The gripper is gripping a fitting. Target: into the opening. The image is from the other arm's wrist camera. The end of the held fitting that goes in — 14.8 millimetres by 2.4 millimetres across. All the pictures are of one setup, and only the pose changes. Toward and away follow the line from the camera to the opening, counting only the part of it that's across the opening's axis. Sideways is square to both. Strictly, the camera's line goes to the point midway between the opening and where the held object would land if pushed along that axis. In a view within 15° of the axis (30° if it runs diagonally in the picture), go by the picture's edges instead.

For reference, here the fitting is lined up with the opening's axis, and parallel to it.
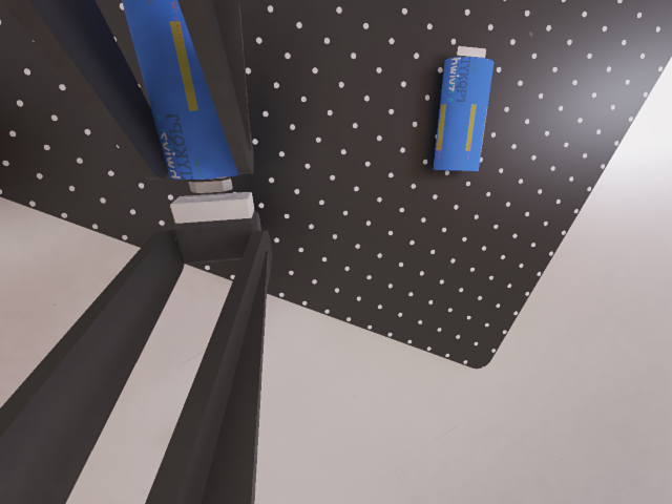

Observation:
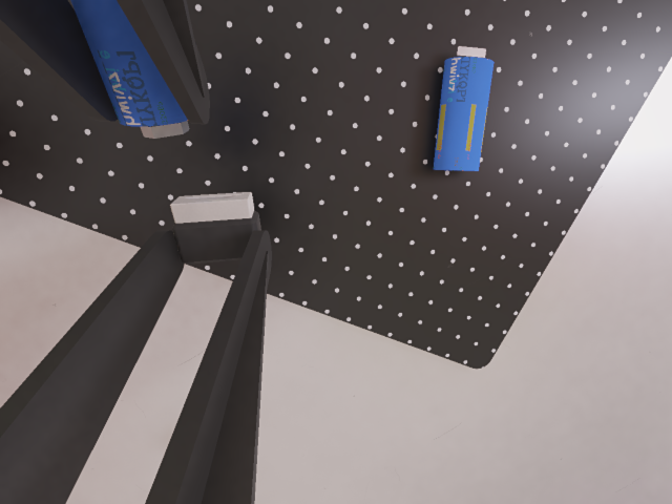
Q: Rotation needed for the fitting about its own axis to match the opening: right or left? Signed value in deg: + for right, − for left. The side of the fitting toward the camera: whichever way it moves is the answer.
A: -27

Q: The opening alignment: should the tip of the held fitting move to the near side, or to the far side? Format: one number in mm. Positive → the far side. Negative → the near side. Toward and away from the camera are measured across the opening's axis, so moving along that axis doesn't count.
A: -8.1

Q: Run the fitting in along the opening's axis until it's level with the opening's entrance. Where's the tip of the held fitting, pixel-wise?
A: (184, 196)

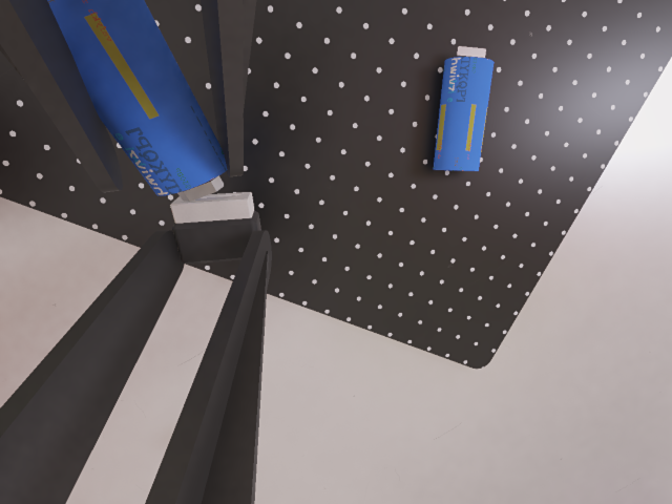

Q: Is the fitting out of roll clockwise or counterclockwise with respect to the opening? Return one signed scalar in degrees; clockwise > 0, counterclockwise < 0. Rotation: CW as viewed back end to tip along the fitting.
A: -6

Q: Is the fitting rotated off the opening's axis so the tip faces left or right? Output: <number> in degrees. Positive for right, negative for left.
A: +18

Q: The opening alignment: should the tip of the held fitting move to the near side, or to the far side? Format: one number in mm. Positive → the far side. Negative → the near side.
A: +8.6

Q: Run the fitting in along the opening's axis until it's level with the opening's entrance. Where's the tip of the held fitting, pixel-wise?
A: (206, 205)
